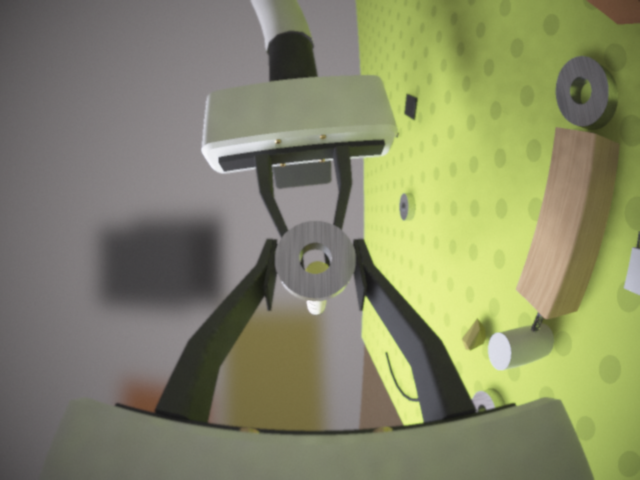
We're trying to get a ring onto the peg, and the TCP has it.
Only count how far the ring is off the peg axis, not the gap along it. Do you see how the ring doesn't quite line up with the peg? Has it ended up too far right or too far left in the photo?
It's ended up too far left.
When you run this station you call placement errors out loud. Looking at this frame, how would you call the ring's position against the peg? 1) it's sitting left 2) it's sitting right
1
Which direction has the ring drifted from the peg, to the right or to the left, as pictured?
It has drifted to the left.
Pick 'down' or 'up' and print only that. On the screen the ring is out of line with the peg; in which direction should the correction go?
down
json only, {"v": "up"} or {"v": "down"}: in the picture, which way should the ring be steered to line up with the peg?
{"v": "down"}
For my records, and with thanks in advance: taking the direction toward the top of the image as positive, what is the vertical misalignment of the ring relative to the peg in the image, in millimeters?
+2 mm
